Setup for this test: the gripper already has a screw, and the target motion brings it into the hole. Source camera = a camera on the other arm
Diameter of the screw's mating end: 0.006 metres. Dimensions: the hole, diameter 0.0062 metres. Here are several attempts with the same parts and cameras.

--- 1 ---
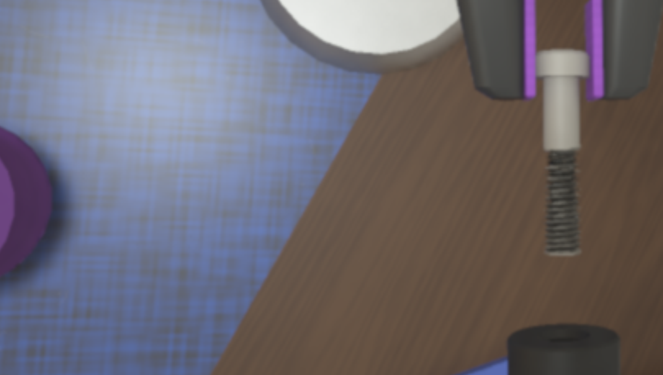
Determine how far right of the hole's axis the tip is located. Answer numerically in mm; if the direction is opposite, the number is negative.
0.0
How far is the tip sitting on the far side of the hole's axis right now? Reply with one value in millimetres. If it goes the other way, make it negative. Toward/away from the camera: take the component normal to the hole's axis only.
0.0
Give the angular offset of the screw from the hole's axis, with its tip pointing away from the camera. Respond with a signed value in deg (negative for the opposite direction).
0
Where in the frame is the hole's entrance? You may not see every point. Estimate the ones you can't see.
(563, 335)
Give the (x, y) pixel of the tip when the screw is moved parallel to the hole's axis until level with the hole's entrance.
(563, 335)

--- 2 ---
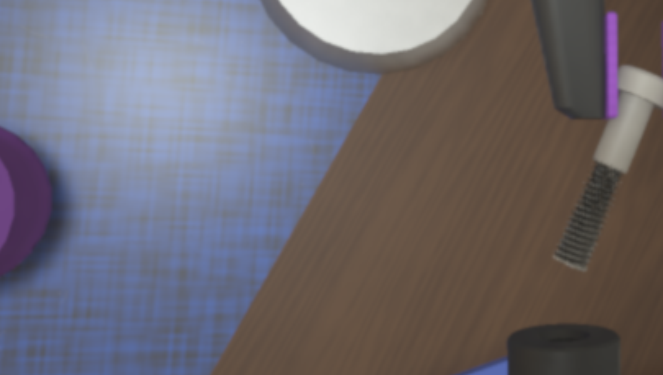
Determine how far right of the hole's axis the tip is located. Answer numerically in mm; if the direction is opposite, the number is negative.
+1.0
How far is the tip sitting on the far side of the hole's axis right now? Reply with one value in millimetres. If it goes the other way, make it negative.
-2.1
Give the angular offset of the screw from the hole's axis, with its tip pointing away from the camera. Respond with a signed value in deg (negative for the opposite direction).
0
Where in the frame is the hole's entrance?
(563, 335)
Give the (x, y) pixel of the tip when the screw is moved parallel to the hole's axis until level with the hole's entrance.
(570, 338)

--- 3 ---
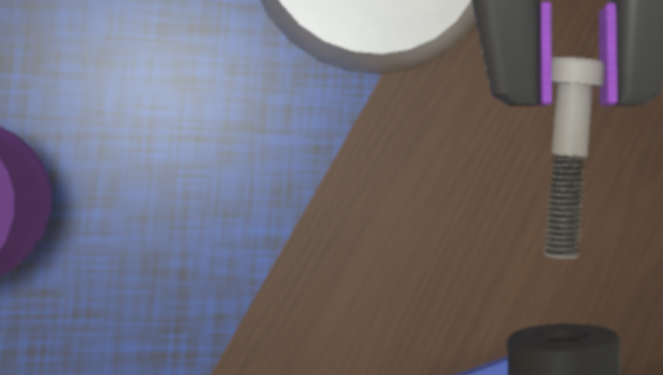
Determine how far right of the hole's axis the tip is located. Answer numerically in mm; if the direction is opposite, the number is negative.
-0.3
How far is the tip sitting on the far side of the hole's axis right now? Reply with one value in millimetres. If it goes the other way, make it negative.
+3.0
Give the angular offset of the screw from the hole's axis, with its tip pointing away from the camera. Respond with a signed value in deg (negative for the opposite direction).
+2
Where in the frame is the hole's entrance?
(563, 335)
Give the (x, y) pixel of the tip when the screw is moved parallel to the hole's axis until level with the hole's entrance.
(561, 330)

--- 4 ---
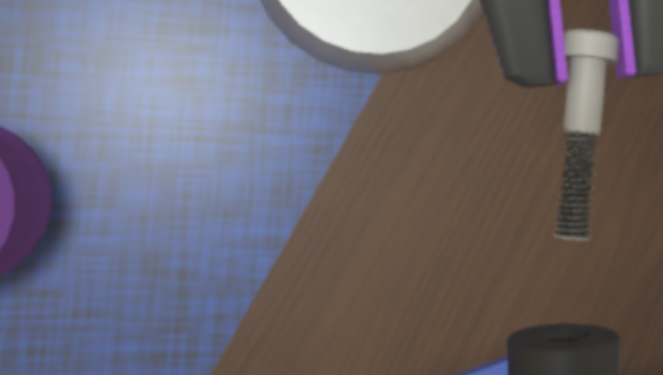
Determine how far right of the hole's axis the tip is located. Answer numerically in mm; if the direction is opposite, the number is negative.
+1.4
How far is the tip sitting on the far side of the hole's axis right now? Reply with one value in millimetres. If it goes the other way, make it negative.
-3.5
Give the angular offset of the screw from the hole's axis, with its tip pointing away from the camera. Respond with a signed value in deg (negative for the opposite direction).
-1
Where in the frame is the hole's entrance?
(563, 335)
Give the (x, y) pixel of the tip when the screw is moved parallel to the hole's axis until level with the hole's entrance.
(572, 340)

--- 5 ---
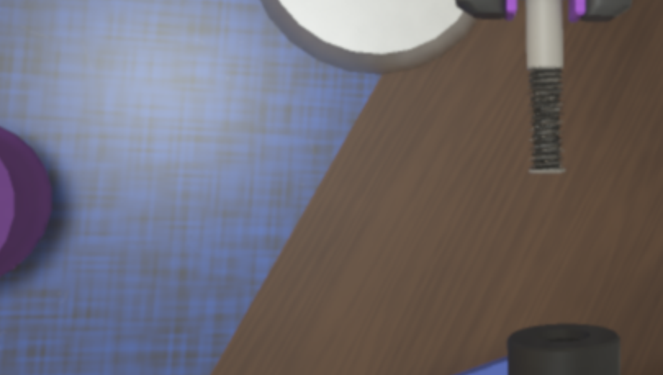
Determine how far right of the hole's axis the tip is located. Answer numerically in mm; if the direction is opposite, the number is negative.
-2.4
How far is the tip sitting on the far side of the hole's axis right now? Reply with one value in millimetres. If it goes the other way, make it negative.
-1.6
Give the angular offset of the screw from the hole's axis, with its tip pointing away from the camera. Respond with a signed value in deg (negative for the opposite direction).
+1
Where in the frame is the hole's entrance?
(563, 335)
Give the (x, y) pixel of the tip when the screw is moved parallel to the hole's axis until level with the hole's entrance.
(548, 337)

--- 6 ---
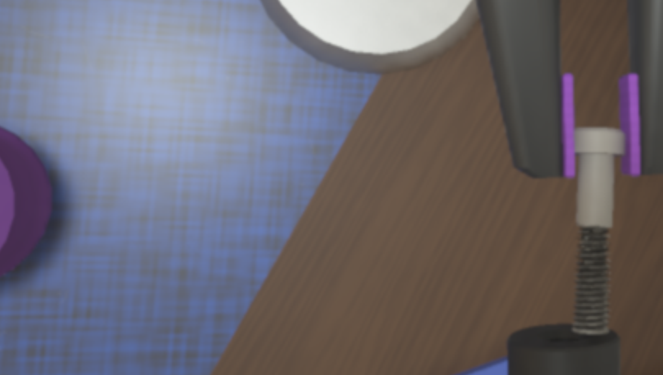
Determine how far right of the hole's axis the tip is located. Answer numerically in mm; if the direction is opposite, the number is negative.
+4.3
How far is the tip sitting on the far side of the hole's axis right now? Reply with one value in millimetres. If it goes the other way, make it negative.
+0.5
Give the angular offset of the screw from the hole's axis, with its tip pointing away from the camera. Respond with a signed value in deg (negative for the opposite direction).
-5
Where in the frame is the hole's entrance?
(563, 335)
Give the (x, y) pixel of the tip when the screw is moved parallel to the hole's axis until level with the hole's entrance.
(590, 334)

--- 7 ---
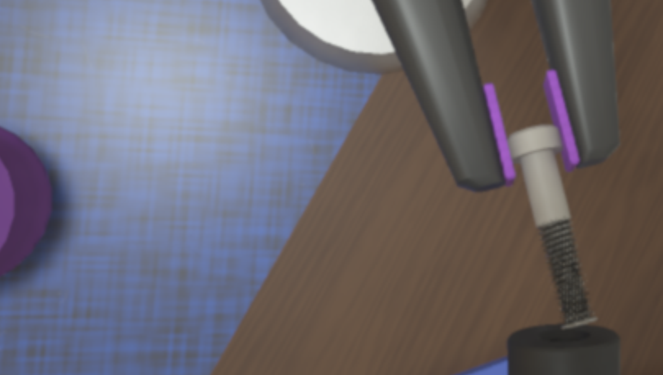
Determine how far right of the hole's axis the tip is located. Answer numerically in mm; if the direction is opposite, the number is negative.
+2.5
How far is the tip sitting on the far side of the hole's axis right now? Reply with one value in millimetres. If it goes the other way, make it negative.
+0.3
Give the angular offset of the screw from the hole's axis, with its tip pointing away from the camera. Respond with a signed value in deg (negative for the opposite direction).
-11
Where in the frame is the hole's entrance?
(563, 335)
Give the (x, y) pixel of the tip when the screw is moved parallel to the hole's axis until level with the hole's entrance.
(579, 334)

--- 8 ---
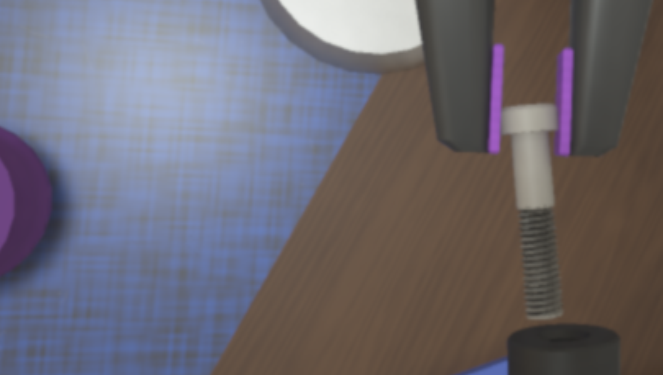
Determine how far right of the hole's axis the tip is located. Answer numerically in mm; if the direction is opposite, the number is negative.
-2.9
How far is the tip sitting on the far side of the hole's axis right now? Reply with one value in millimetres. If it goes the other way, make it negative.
-4.1
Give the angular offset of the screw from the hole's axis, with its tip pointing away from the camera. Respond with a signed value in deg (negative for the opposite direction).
0
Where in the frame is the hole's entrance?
(563, 335)
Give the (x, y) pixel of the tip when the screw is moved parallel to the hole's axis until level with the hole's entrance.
(545, 341)
